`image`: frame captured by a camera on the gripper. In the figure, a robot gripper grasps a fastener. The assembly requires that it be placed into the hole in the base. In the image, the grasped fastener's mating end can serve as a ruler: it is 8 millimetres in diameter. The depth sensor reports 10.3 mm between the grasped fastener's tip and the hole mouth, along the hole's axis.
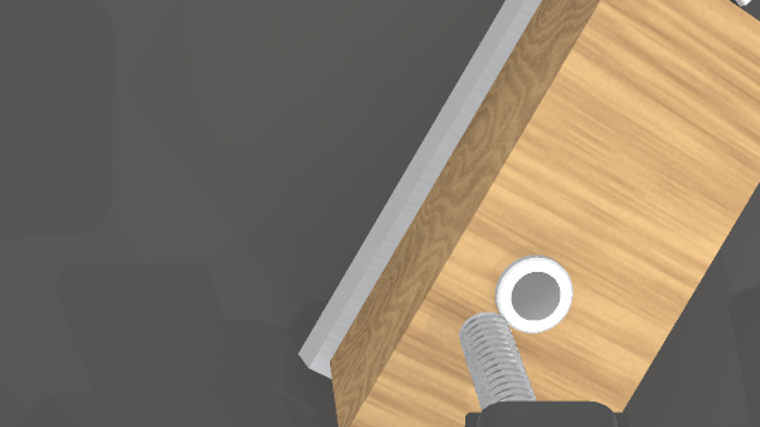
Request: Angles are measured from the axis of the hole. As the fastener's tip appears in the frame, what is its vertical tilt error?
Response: Tip tilted up

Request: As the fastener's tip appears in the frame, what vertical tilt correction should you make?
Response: Tip tilted down

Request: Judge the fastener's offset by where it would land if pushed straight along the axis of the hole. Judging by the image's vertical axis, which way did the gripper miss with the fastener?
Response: Down

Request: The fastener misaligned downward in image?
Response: Yes

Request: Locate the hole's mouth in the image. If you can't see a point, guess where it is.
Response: [536, 296]

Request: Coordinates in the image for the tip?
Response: [483, 330]

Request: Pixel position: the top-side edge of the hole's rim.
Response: [536, 271]

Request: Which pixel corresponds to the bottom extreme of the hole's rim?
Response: [536, 320]

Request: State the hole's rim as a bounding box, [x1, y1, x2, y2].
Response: [511, 271, 560, 320]

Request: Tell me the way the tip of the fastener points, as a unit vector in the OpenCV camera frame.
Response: [-0.26, -0.53, 0.81]

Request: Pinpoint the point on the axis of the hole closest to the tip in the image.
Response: [552, 315]

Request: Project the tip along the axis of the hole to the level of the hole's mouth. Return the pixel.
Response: [471, 309]

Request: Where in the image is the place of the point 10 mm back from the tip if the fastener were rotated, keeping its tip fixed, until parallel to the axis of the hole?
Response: [497, 353]
